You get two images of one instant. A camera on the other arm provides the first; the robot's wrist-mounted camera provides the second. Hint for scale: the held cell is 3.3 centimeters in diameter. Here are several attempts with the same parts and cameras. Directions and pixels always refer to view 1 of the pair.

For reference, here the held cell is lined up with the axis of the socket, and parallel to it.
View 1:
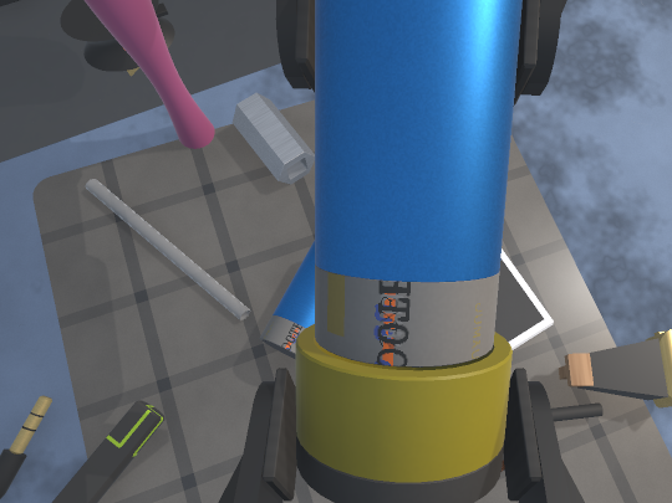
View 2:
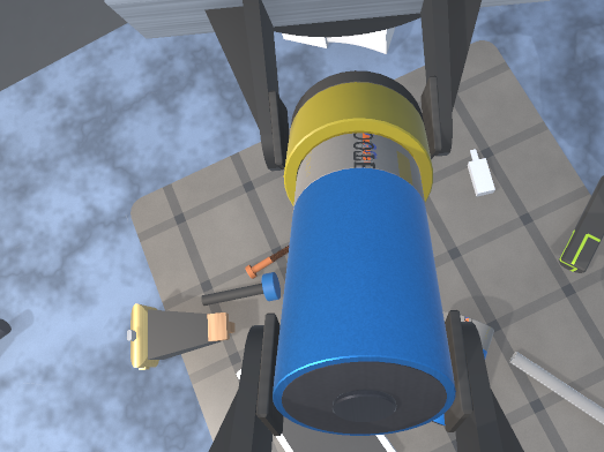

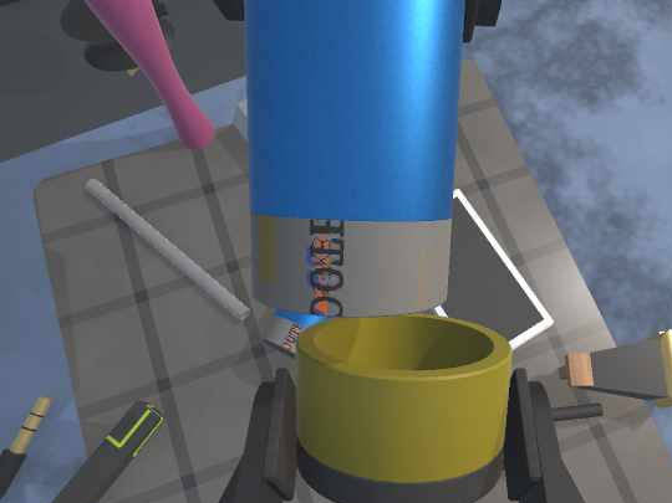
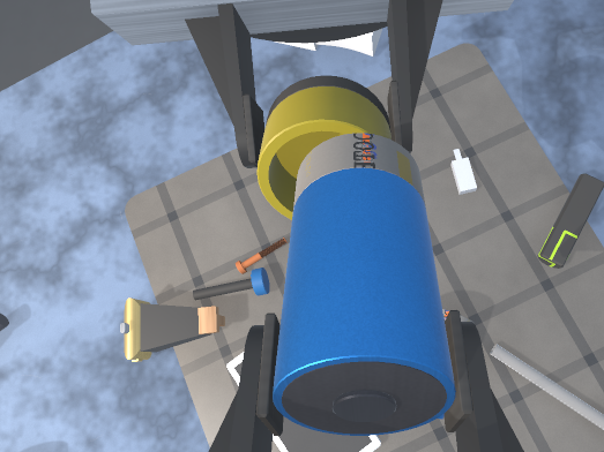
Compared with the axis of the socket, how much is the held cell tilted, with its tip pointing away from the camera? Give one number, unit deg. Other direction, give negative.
0

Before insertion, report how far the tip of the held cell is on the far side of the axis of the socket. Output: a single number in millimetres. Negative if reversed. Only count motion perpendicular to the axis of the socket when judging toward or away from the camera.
-5.1

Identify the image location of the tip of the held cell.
(351, 294)

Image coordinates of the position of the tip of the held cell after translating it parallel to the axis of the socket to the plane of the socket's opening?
(350, 345)

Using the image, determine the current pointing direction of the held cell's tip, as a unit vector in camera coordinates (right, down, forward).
[-0.04, 0.97, 0.22]

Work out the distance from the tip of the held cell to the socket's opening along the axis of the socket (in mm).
9.3 mm

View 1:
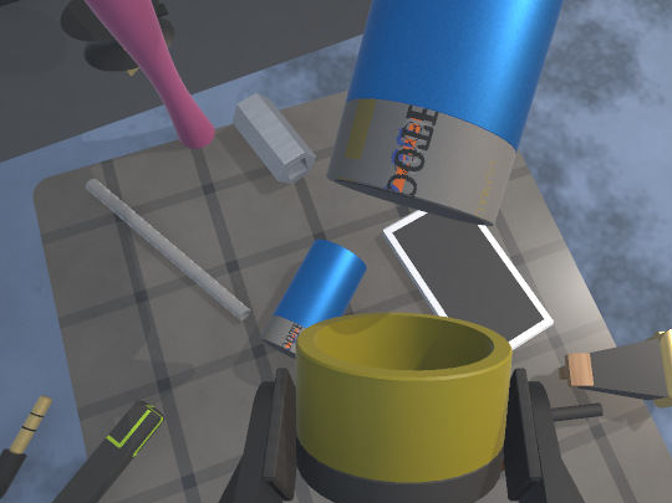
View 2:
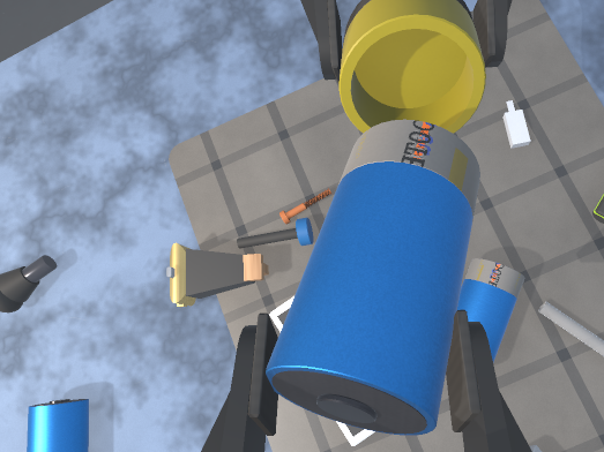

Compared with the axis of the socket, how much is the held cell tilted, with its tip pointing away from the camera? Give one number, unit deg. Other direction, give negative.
-5

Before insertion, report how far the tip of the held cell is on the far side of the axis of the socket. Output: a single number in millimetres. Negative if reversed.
7.7

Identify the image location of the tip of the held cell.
(409, 203)

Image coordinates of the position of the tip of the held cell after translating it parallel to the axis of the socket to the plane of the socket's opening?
(404, 327)

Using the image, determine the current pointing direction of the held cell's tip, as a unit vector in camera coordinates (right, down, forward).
[-0.27, 0.95, 0.13]

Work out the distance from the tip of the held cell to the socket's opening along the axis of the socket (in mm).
24.6 mm

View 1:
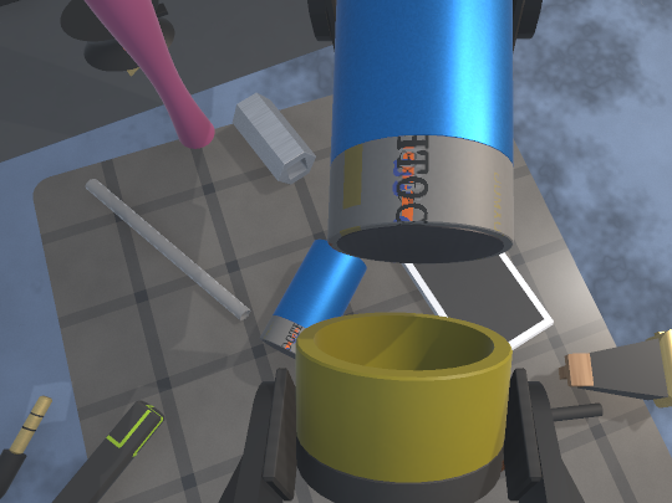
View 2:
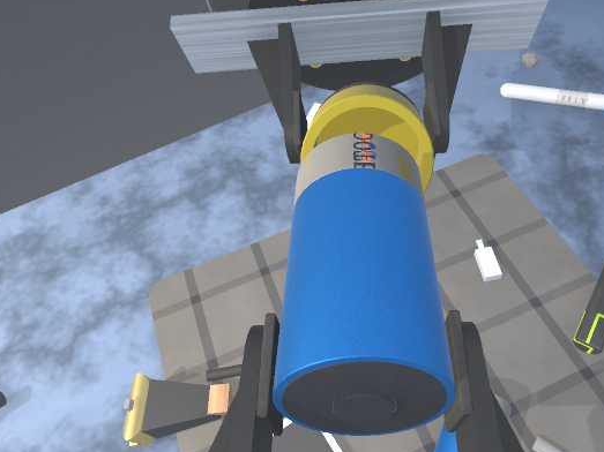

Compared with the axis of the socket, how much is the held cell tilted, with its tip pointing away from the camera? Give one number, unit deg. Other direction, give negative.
-19

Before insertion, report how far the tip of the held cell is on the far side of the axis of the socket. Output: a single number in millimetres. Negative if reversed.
0.2

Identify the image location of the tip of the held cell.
(419, 248)

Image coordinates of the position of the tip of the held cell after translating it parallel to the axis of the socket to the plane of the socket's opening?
(415, 338)

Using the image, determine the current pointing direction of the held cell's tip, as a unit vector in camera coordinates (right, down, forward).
[-0.02, 0.99, -0.11]

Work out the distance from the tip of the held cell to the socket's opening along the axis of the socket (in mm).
17.1 mm

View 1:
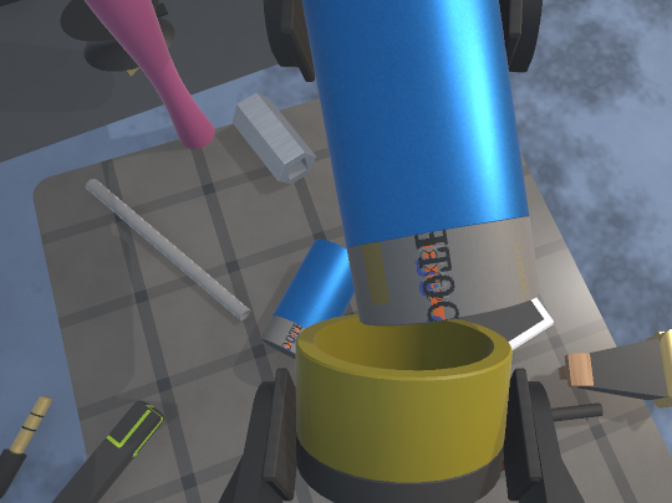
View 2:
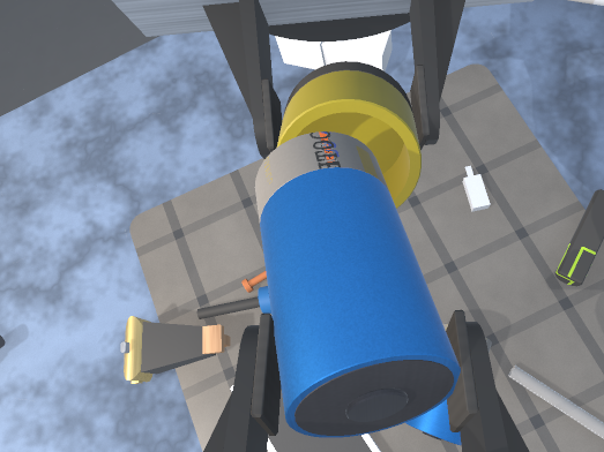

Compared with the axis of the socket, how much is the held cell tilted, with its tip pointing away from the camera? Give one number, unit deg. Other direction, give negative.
-6

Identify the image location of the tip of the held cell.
(448, 306)

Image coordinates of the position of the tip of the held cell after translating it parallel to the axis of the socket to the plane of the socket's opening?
(446, 340)

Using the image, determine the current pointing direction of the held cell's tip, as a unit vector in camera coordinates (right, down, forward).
[0.17, 0.98, 0.10]

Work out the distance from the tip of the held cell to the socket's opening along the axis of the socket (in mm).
6.4 mm
